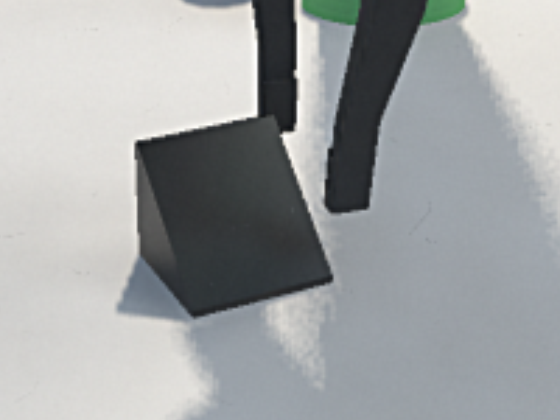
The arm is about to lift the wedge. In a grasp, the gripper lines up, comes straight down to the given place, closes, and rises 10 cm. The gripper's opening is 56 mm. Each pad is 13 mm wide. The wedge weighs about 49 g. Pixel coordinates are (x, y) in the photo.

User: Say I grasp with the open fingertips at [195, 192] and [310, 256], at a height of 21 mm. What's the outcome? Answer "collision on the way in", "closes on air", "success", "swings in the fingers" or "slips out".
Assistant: collision on the way in
